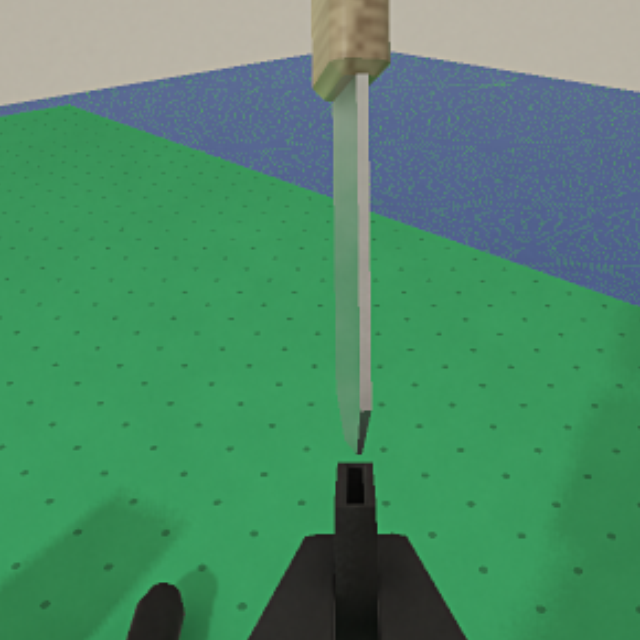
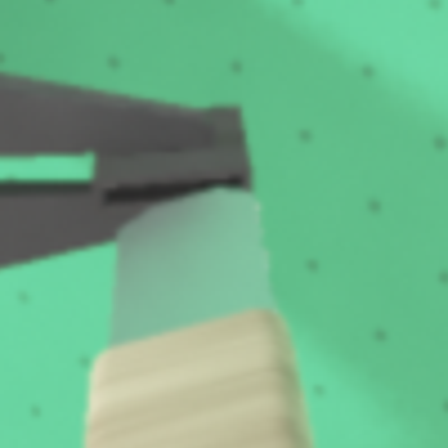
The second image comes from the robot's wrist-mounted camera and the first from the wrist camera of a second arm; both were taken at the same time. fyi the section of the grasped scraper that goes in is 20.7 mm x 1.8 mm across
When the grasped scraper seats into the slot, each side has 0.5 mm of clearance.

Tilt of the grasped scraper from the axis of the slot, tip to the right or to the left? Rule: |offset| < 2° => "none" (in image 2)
none
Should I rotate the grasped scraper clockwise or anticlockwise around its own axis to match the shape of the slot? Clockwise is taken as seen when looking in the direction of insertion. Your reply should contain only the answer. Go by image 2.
Clockwise
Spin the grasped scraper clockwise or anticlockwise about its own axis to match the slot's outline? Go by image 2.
Clockwise
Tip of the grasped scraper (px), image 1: (352, 446)
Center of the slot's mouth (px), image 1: (355, 482)
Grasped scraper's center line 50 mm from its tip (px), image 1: (349, 142)
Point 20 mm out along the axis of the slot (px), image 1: (353, 360)
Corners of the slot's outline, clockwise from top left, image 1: (347, 464), (362, 464), (364, 503), (345, 503)
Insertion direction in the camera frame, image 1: [0.01, 1.00, 0.06]
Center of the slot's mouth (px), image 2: (172, 192)
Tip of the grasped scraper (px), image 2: (186, 200)
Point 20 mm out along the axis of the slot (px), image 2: (173, 235)
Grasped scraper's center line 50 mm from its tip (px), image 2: (192, 329)
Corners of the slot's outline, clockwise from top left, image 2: (102, 189), (241, 177), (243, 195), (104, 206)
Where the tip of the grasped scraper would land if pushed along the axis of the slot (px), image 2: (185, 189)
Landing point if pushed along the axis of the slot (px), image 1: (353, 478)
